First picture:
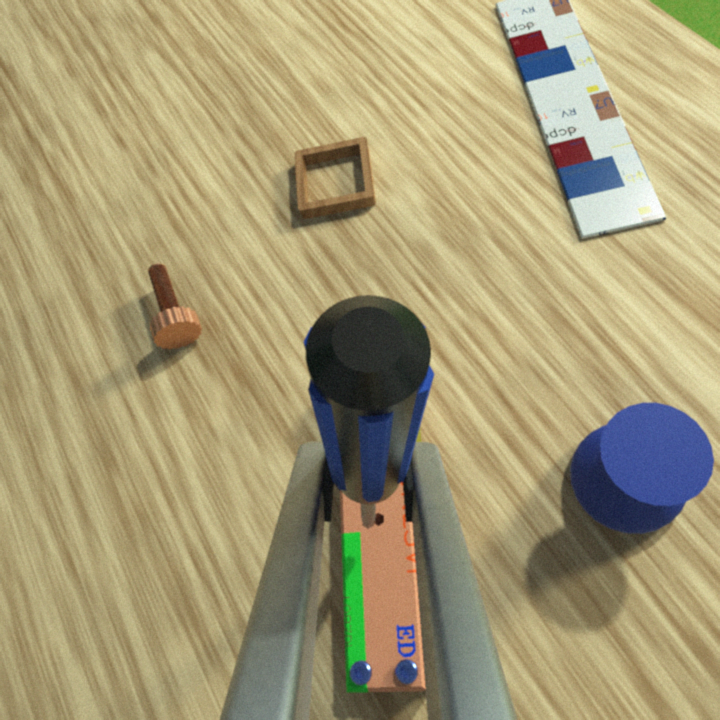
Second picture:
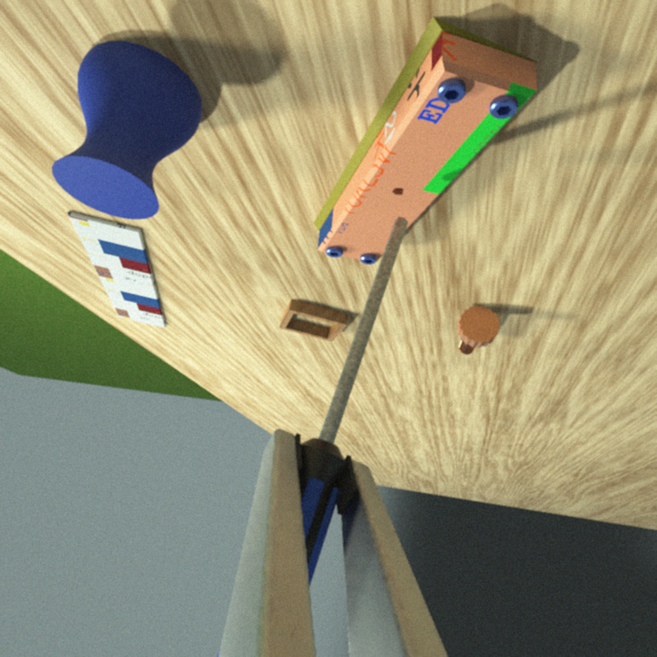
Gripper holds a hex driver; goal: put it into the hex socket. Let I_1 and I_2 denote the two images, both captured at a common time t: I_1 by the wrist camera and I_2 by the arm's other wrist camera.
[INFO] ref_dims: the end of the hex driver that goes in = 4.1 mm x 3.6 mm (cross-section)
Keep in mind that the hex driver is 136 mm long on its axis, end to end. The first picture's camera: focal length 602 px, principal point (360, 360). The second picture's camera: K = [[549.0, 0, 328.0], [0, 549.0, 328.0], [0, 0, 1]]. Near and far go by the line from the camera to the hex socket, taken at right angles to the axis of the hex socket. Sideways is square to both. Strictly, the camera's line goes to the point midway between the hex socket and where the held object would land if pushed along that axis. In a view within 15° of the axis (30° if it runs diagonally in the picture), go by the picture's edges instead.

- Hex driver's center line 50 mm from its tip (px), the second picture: (351, 366)
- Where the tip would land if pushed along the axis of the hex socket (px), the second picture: (403, 187)
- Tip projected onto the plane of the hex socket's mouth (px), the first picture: (377, 526)
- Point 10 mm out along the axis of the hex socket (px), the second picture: (397, 219)

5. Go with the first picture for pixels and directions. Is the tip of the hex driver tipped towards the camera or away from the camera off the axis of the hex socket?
Away

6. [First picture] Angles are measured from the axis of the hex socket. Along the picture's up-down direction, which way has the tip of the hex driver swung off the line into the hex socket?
Downward
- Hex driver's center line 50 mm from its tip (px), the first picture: (368, 493)

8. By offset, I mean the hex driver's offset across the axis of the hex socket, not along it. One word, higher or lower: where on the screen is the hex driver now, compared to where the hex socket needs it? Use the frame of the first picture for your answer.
lower

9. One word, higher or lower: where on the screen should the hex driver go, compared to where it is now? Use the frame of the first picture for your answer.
higher
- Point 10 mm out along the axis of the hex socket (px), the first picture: (370, 515)
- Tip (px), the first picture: (368, 522)
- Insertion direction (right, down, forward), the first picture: [0.28, 0.36, 0.89]
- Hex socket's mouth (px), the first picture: (378, 519)
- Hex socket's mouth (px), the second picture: (398, 191)
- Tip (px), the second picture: (401, 220)
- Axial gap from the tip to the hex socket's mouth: 11.6 mm
